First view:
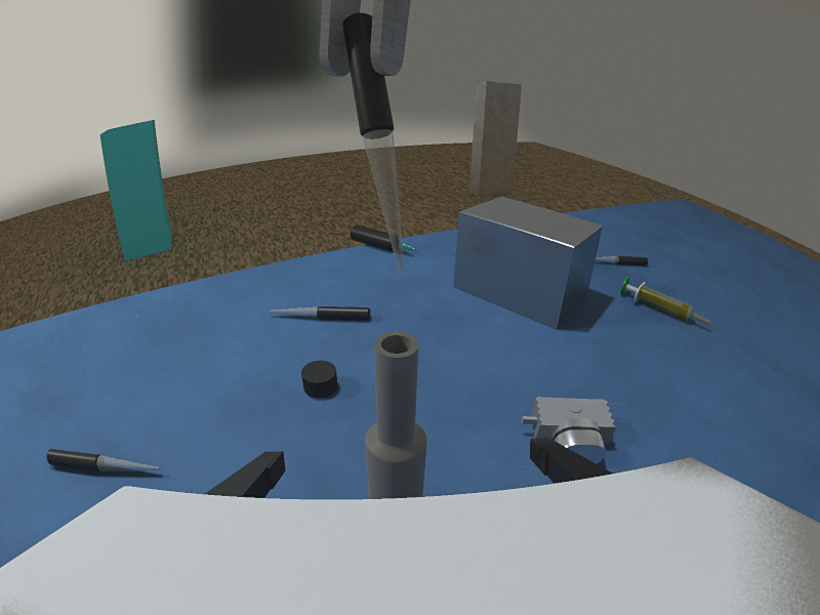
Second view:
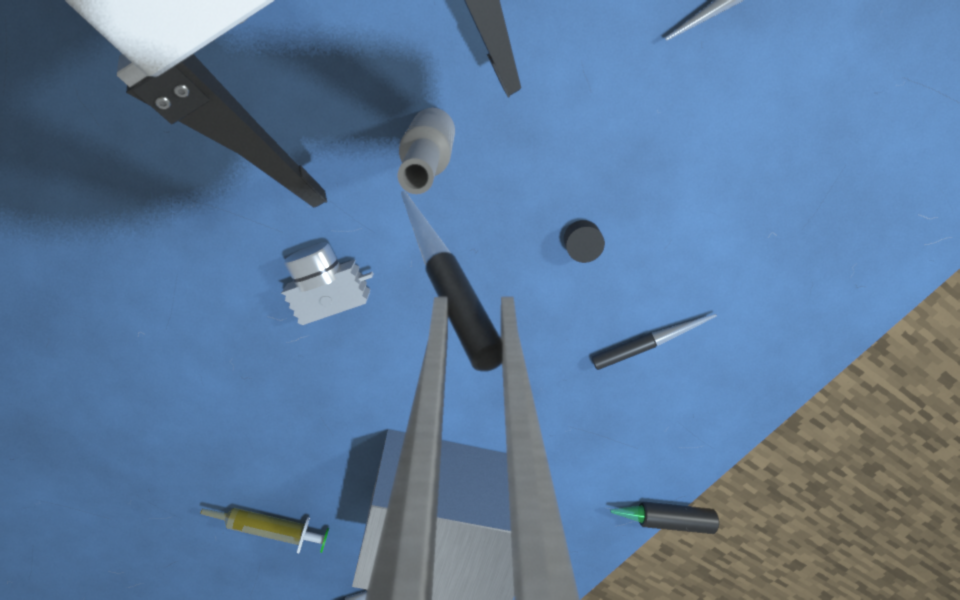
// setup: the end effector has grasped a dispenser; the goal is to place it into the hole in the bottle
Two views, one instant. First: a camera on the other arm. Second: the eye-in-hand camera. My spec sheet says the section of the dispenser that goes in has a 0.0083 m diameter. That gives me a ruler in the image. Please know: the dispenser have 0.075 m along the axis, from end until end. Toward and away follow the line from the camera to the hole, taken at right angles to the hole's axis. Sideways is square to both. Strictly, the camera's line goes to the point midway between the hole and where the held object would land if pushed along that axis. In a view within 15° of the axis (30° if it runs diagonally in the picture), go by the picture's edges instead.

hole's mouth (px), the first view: (396, 344)
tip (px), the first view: (401, 269)
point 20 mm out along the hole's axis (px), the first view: (397, 284)
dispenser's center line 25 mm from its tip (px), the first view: (385, 177)
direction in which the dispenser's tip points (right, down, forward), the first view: [0.17, 0.98, 0.09]
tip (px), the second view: (403, 193)
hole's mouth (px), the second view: (415, 176)
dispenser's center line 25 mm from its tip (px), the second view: (426, 237)
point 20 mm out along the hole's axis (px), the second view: (410, 191)
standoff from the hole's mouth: 25 mm
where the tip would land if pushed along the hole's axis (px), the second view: (411, 174)
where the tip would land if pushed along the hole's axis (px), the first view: (400, 347)
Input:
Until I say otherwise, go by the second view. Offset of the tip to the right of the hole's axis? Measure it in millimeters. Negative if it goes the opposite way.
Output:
-2
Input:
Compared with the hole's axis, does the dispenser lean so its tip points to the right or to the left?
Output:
left
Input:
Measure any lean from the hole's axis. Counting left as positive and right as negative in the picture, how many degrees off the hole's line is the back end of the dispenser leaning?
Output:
-26.6°
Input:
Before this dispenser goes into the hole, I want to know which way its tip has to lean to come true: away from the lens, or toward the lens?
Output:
Away from the lens
